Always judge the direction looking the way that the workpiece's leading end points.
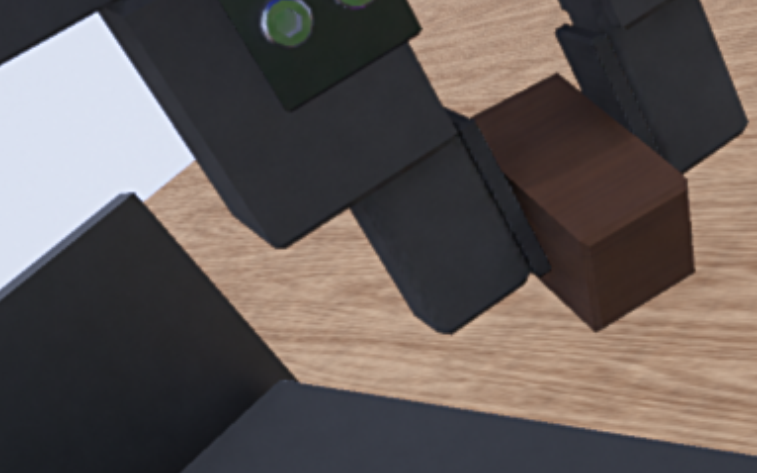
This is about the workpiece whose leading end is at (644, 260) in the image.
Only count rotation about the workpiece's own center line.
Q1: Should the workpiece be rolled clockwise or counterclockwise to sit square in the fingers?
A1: clockwise
